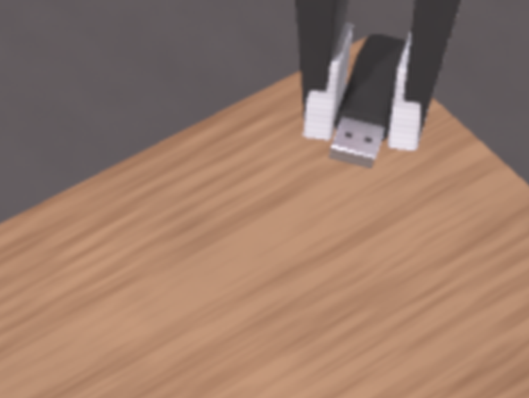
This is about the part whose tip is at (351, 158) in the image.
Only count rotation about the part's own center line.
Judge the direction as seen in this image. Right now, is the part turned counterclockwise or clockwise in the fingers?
clockwise
